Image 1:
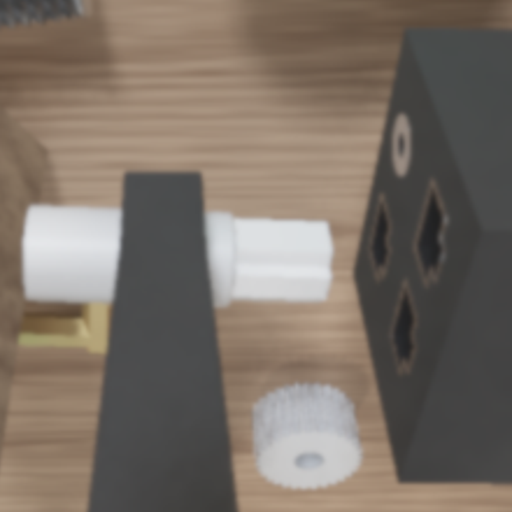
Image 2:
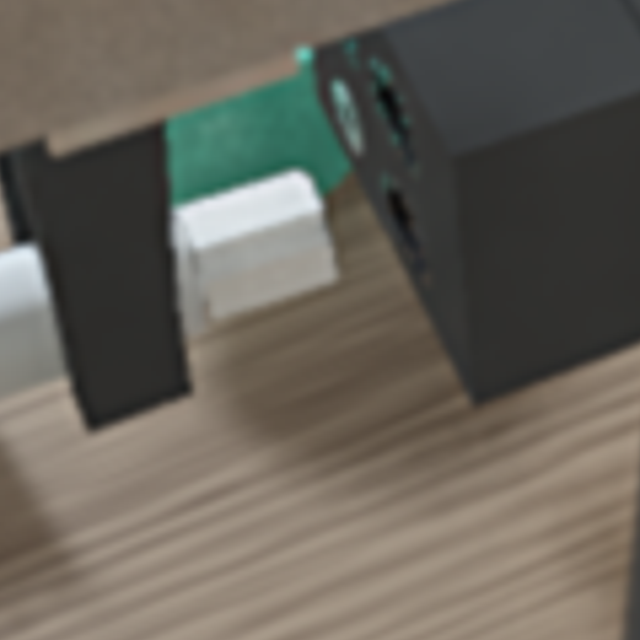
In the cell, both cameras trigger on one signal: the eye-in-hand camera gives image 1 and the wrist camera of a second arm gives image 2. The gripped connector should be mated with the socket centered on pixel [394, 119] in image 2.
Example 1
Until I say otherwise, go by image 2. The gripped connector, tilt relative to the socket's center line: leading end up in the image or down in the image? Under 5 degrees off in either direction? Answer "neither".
neither

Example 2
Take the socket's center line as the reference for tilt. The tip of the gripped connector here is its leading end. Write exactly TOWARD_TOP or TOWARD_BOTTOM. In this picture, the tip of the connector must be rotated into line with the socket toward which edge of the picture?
TOWARD_TOP

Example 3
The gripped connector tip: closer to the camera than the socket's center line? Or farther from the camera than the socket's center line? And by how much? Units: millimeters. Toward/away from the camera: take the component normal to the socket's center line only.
9.9 mm farther

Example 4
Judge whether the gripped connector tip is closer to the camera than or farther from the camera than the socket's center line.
farther

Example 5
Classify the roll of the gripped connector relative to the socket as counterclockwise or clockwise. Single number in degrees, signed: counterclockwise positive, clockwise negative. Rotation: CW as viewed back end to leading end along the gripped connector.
0
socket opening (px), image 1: [403, 327]
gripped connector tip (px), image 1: [324, 263]
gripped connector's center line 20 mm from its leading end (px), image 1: [199, 258]
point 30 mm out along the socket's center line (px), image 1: [201, 326]
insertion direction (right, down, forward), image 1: [1.00, 0.01, 0.01]
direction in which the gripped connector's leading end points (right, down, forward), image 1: [1.00, 0.04, 0.03]
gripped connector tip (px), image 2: [320, 224]
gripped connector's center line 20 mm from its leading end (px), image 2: [148, 279]
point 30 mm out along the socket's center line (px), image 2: [134, 207]
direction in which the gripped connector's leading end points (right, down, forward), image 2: [0.91, -0.26, 0.33]
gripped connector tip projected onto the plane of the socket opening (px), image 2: [402, 195]
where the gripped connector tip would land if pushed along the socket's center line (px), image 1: [386, 263]
